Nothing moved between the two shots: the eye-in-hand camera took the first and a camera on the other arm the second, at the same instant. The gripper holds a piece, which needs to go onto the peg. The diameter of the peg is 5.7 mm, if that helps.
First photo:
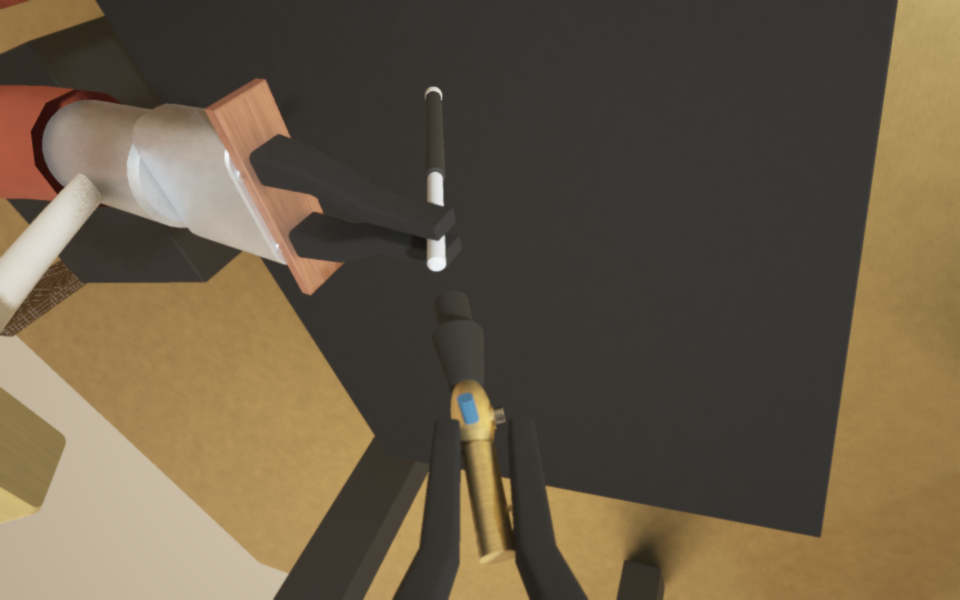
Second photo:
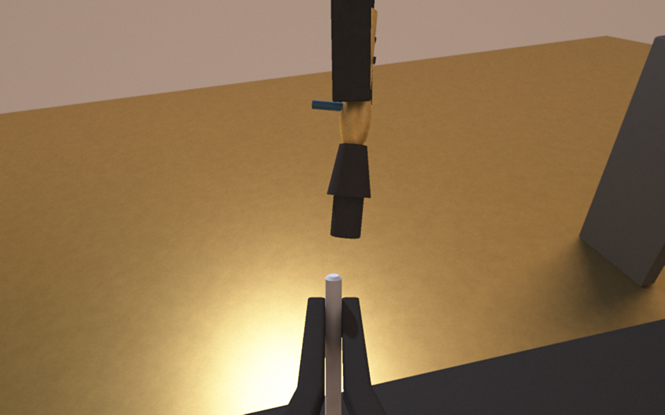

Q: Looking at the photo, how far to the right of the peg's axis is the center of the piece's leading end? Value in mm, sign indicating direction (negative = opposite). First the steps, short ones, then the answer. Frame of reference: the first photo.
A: Leading end at (450,301), peg at (436,266)
Gap along the axis ≈ 12.6 mm
Pushed straight on, it lands at (449,274)
Its miss has a component of 12.8 px right
Scale that way ≈ 3.15 px/mm
Offset = 12.8 / 3.15 = 4.1 mm
Final answer: 4.1

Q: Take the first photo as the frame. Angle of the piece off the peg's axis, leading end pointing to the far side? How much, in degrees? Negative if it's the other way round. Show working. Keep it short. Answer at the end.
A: Leading end at (450,301)
50 mm back along its center line: (479,452)
If it were straight, that would be at (457,448)
The difference has a component of 7.3 px to the far side
At about 2.19 px/mm, that's 7.3 / 2.19 = 3.3 mm
Its rear end leans asin(3.3 / 50) = 4° that way, so its leading end points to the near side
Final answer: -4

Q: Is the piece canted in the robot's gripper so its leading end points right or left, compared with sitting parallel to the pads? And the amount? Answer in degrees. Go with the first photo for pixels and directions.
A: Left, 9 degrees

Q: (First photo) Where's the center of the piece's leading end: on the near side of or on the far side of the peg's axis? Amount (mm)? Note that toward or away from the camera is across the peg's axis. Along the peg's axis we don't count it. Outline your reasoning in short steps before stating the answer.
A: The first photo: leading end at (450,301), peg at (436,266)
The second photo: leading end at (345,236), peg at (333,275)
Let g be the gap along the axis, d the offset away from the first photo's camera, and s the offset to the right in the first photo
s ≈ 4.1 mm
In the first photo it looks 10.6 mm out along the axis: 0.65 g + 0.76 d - 0.01 s = 10.6
In the second photo it looks 13.0 mm out along the axis: 0.95 g - 0.05 d + 0.32 s = 13.0
Solving: g = 12.5 mm, d = 3.3 mm
Final answer: Far side, 3.3 mm

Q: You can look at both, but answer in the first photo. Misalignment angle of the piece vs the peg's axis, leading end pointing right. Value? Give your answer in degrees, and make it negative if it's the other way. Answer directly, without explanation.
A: -6
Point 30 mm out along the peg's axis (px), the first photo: (437,337)
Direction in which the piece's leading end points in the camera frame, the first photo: [-0.17, -0.74, 0.65]
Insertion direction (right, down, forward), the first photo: [-0.06, -0.70, 0.71]
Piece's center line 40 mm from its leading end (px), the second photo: (355,118)
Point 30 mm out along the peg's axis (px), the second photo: (333,186)
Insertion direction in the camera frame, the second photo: [0.00, 0.99, 0.16]
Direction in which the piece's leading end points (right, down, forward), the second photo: [-0.08, 0.99, 0.06]
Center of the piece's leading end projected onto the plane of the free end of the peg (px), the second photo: (344,272)

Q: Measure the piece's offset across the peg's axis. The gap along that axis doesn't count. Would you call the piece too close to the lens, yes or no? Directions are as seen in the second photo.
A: No

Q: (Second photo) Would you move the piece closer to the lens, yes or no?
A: Yes

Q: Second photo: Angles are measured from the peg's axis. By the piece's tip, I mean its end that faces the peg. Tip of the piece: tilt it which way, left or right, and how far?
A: 5° to the right

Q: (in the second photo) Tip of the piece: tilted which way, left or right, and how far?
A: 5° to the left
